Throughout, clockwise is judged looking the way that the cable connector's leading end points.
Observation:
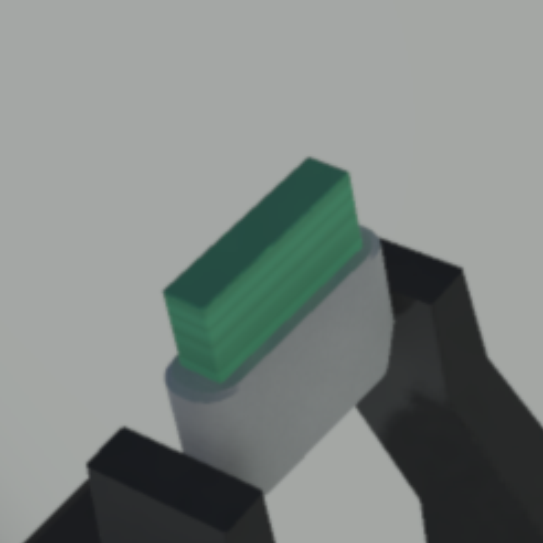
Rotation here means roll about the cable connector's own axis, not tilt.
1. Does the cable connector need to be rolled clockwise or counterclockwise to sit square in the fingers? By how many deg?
Clockwise, 2°
